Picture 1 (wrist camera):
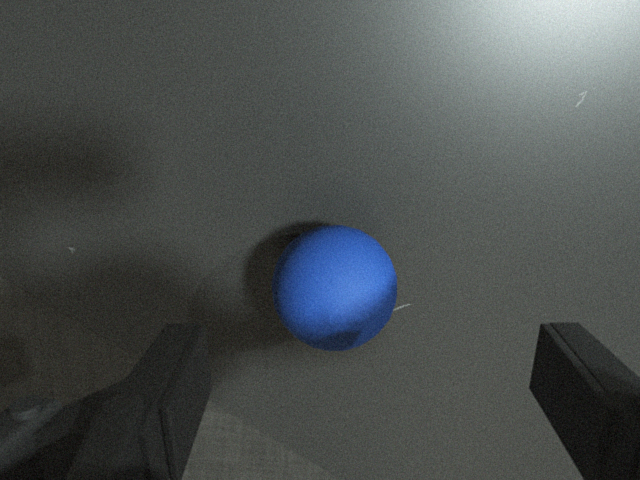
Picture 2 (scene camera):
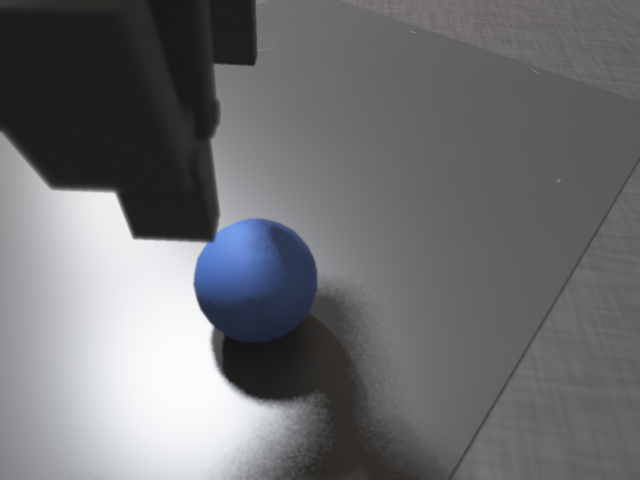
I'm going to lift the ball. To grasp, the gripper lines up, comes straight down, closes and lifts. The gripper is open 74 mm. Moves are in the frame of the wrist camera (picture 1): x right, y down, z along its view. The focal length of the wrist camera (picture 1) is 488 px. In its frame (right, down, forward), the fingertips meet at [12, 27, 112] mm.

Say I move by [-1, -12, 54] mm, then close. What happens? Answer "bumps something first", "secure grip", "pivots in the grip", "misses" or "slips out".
secure grip

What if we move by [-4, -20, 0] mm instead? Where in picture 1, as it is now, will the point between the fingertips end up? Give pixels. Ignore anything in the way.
[351, 268]

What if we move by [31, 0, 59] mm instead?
[442, 315]

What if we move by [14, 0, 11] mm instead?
[420, 345]

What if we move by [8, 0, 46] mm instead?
[381, 322]

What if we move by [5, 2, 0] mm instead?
[394, 365]
